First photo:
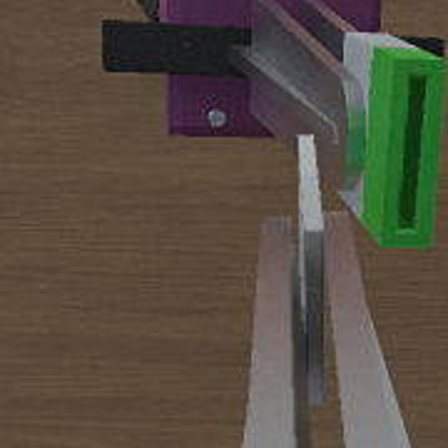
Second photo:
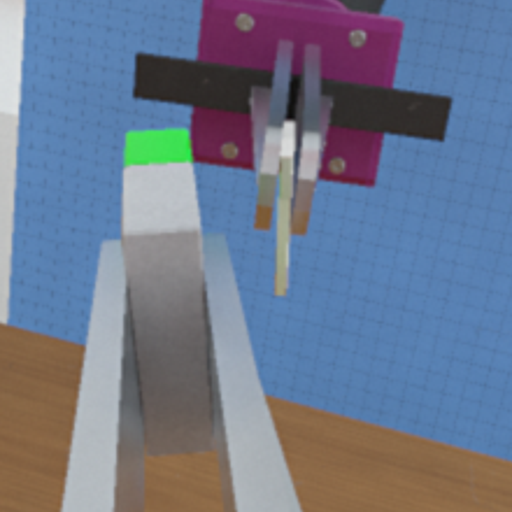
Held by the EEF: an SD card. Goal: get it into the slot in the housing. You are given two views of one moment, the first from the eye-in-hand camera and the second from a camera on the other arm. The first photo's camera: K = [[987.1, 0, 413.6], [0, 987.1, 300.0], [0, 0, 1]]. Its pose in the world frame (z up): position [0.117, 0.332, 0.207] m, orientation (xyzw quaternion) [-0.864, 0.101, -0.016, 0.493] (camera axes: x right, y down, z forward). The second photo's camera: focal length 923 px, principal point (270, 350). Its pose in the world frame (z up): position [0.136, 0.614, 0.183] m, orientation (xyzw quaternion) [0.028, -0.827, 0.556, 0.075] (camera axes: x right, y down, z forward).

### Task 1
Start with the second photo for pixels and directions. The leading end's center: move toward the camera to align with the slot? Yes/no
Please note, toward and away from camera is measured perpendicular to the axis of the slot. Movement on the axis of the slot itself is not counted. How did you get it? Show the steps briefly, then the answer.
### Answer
The second photo: leading end at (283, 228), slot at (165, 230)
The first photo: leading end at (306, 213), slot at (413, 156)
Let g be the gap along the axis, d the offset away from the second photo's camera, and s the offset to the right in the second photo
s ≈ 18.3 mm
In the second photo it looks -0.4 mm out along the axis: 0.4 g - 0.91 d + 0.15 s = -0.4
In the first photo it looks -7.1 mm out along the axis: 0.36 g + 0.44 d - 0.82 s = -7.1
Solving: g = 11.5 mm, d = 8.5 mm
=> yes
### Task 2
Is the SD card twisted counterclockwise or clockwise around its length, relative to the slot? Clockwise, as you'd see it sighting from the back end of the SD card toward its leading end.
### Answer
counterclockwise
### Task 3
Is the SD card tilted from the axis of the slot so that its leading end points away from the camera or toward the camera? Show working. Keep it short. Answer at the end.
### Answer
Leading end at (283, 228)
30 mm back along its center line: (286, 186)
If it were straight, that would be at (263, 166)
The difference has a component of 22.0 px away from the camera
At about 4.88 px/mm, that's 22.0 / 4.88 = 4.5 mm
Its back end leans asin(4.5 / 30) = 9° that way, so its leading end points toward the camera
=> toward
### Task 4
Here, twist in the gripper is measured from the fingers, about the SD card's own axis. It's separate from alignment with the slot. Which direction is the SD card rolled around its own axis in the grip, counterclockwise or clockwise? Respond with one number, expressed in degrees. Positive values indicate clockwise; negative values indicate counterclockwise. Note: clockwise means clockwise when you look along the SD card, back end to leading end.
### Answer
5
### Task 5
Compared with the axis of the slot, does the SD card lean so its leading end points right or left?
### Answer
left
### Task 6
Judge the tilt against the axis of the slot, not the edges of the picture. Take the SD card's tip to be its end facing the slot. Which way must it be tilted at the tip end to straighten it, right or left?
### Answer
right
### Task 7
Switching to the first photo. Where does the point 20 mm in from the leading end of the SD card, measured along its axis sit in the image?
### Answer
(311, 275)
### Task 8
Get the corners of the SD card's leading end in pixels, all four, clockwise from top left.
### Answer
(297, 134), (312, 134), (314, 285), (300, 285)
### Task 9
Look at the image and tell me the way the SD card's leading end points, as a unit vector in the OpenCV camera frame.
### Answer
[-0.13, -0.48, 0.87]
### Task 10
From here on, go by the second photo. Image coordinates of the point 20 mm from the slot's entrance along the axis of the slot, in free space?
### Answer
(162, 183)
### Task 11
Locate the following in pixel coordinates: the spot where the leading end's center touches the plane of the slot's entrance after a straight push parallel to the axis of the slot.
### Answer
(293, 258)
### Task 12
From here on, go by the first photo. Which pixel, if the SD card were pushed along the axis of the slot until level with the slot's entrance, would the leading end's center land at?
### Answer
(292, 192)
